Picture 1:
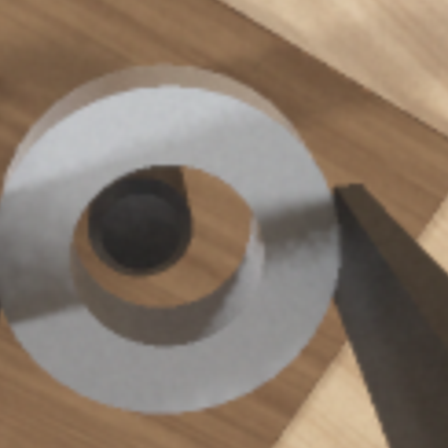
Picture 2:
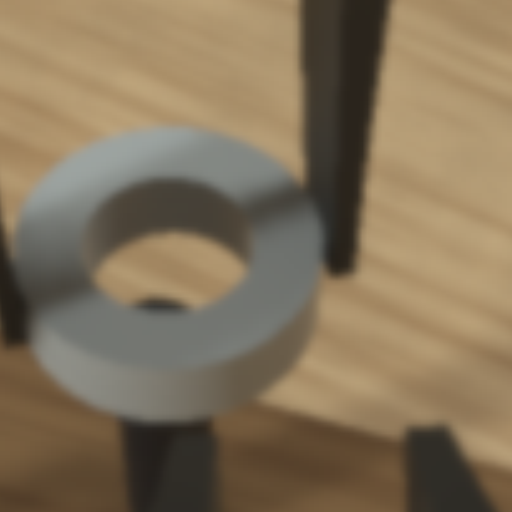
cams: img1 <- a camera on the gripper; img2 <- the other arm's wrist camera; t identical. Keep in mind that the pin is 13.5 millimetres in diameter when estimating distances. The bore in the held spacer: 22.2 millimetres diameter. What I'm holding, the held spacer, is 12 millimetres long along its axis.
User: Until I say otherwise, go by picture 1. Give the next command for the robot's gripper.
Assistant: It's lined up and straight, so push it straight on.
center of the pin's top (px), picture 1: (141, 232)
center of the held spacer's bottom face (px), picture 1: (162, 224)
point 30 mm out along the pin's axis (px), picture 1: (150, 331)
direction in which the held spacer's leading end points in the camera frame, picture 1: [-0.06, -0.34, 0.94]
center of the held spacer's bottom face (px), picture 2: (172, 298)
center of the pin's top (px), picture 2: (157, 329)
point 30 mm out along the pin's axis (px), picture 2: (145, 179)
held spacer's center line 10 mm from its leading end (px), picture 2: (168, 251)
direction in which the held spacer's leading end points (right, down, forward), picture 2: [-0.03, 0.52, 0.85]
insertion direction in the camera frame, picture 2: [-0.03, 0.52, 0.85]
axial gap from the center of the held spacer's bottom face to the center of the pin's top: 0.3 cm
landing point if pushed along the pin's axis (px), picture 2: (173, 313)
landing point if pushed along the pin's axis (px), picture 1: (161, 215)
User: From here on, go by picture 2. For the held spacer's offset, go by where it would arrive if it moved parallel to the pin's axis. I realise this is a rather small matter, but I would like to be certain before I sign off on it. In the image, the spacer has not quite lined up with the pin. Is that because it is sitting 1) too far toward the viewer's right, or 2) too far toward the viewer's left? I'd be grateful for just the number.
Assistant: 1
